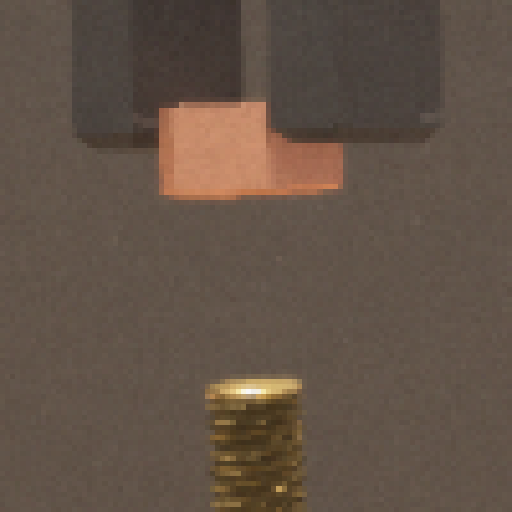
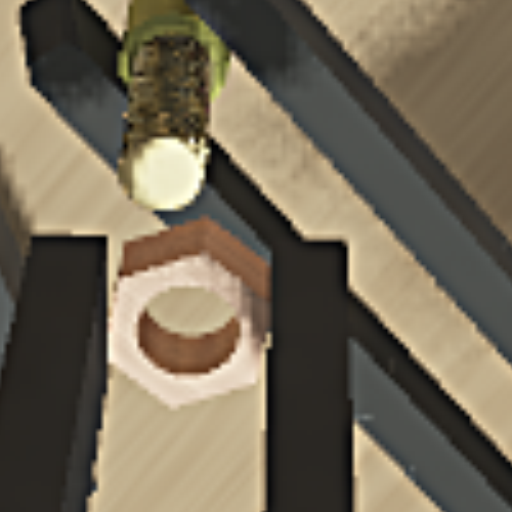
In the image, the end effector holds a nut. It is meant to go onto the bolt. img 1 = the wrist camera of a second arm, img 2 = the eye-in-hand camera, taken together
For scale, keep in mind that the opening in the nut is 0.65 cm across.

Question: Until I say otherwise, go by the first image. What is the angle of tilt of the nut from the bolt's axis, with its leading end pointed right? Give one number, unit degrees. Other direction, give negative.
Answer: 0
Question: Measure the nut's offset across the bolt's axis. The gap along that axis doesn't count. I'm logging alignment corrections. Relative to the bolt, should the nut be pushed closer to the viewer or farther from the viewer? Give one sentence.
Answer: It should be pushed farther from the viewer.
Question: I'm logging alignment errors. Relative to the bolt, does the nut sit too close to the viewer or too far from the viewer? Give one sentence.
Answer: It sits too close to the viewer.
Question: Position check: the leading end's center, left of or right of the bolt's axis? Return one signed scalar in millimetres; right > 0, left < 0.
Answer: 0
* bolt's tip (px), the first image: (253,384)
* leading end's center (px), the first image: (251,192)
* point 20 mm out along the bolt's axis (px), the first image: (237,44)
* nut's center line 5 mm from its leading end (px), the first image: (247,105)
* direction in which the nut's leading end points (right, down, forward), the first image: [0.04, 1.00, 0.06]
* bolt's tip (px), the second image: (161,174)
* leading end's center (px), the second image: (191,290)
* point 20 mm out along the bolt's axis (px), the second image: (143,323)
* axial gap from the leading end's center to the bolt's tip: 11 mm
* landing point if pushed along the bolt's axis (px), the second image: (198,207)
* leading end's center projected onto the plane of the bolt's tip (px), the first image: (260,391)
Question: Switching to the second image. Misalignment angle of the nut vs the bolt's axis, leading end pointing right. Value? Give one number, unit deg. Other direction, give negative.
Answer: 0
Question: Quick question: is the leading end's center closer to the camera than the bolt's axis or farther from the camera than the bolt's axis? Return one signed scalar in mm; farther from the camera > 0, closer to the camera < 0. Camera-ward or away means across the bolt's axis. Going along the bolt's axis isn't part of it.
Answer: 2
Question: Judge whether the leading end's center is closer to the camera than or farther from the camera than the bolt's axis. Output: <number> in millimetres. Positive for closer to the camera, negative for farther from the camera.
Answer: -2
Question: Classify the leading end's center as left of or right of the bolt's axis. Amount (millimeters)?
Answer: right, 3 mm
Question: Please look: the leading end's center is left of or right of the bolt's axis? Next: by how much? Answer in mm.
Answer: right, 3 mm
